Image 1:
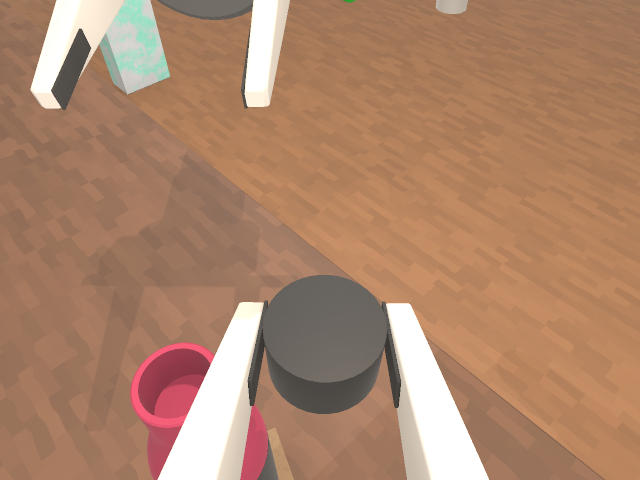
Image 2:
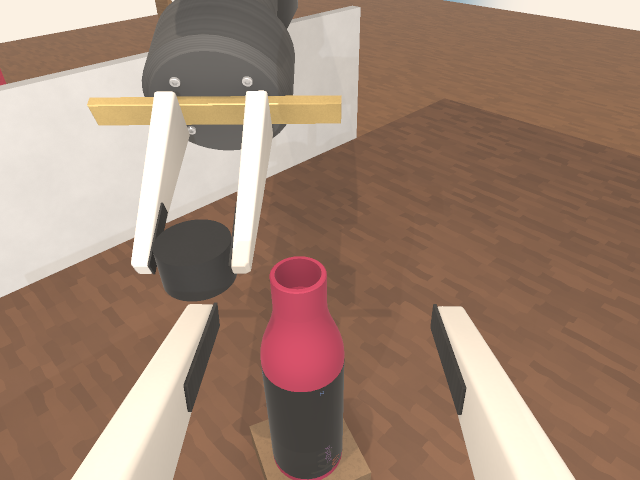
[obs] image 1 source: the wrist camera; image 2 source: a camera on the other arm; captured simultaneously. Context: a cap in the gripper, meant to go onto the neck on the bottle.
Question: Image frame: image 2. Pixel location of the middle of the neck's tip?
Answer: (298, 273)

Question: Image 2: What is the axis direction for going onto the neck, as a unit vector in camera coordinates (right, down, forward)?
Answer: [0.02, 0.80, 0.59]

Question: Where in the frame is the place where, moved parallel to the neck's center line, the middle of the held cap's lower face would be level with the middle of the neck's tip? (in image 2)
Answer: (201, 282)

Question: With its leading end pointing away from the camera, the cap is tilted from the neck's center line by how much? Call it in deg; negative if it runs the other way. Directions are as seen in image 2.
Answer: 0

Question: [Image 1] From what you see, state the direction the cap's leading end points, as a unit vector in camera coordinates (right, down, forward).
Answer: [-0.01, 0.67, 0.74]

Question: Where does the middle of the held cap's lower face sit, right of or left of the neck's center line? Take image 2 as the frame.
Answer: Left

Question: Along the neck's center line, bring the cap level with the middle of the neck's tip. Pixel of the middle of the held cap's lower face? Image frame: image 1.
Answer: (323, 365)

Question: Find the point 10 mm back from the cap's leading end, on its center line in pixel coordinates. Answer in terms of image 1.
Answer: (324, 341)

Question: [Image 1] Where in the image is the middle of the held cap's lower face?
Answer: (323, 359)

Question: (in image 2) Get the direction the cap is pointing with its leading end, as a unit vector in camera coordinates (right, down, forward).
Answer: [0.03, 0.80, 0.60]

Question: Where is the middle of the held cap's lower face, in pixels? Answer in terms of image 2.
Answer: (200, 276)

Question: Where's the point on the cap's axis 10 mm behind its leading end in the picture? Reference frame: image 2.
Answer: (196, 258)

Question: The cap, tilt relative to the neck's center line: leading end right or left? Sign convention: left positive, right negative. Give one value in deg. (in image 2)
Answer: -1

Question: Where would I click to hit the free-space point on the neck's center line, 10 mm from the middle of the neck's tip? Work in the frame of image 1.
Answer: (167, 365)

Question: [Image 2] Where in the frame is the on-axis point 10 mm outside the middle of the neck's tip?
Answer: (297, 255)

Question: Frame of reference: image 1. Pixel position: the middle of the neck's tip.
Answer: (176, 381)
